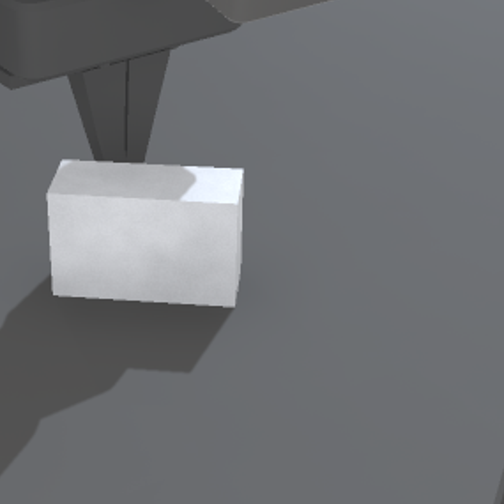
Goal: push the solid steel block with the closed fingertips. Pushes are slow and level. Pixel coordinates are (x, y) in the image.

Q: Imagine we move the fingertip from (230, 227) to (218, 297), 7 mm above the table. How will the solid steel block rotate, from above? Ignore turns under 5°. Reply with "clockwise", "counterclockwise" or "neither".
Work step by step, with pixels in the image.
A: In the image, it goes mostly down.
The center of mass is at (147, 232). Projected to the push's height, it's at (148, 267).
The push's line passes right of the center of mass.
Pushing down, right of the center of mass, turns it clockwise.
Answer: clockwise
